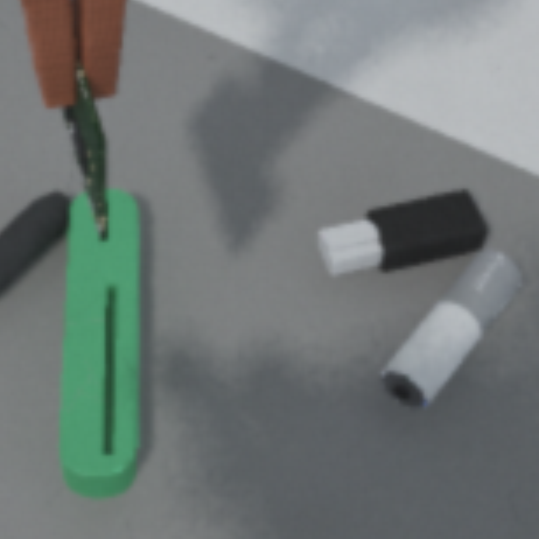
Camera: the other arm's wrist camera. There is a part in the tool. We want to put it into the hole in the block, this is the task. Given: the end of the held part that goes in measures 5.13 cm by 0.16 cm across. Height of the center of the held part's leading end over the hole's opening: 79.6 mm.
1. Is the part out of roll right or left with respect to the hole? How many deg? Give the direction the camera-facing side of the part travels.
Right, 15 degrees
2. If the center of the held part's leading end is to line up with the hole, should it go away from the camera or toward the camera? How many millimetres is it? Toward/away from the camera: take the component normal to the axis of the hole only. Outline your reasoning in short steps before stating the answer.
Lower end at (76, 147), hole at (110, 365)
Gap along the axis ≈ 79.6 mm
Pushed straight in, it lands at (96, 343)
Its miss has a component of 23.0 px away from the camera
Scale that way ≈ 3.15 px/mm
Offset = 23.0 / 3.15 = 7.3 mm
Answer: Toward, 7.3 mm
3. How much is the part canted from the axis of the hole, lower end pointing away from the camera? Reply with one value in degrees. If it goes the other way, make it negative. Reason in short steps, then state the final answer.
Lower end at (76, 147)
10 mm back along its center line: (75, 119)
If it were straight, that would be at (73, 116)
The difference has a component of 2.3 px toward the camera
At about 3.42 px/mm, that's 2.3 / 3.42 = 0.7 mm
Its upper end leans asin(0.7 / 10) = 4° that way, so its lower end points away from the camera
Answer: 4
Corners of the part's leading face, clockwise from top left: (48, 65), (54, 64), (107, 238), (99, 240)
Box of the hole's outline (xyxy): [102, 284, 117, 454]
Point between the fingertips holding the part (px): (75, 80)
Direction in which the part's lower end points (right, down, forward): [0.03, 0.55, 0.83]
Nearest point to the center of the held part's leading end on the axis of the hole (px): (92, 171)
